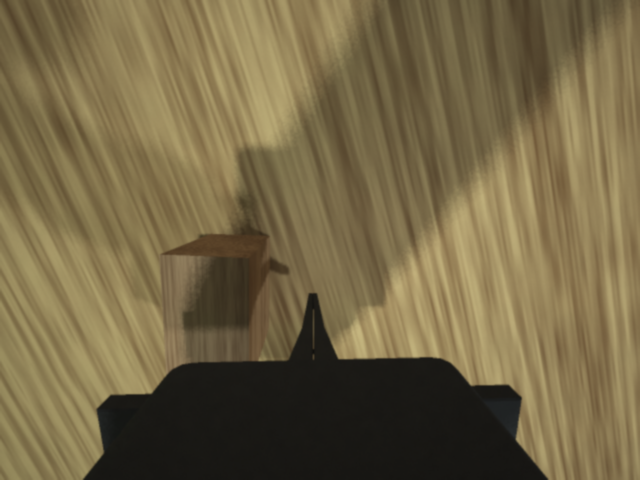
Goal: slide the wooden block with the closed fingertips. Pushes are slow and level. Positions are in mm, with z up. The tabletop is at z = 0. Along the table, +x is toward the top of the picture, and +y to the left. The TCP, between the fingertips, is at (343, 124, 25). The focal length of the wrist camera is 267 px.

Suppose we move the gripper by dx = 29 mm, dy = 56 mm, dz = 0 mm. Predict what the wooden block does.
It slides, and turns counterclockwise by about 35° (seen from above).
